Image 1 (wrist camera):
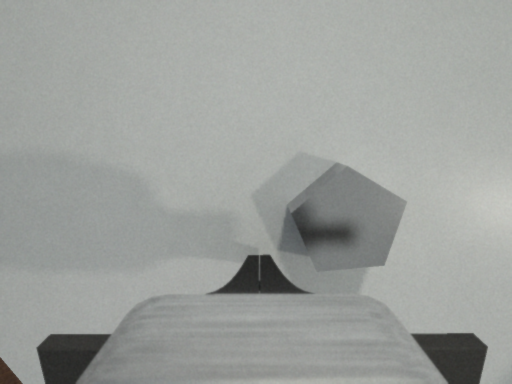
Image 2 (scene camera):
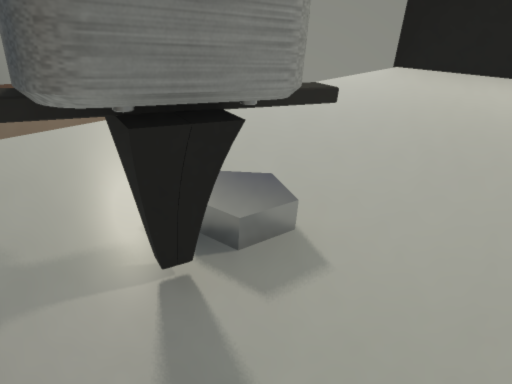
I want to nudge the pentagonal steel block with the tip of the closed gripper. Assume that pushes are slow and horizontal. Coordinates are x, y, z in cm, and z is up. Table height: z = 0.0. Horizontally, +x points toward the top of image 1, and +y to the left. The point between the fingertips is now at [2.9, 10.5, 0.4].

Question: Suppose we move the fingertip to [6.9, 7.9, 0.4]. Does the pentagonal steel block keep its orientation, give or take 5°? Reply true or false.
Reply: false

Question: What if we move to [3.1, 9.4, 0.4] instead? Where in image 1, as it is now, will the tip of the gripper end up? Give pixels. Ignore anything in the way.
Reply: [279, 258]
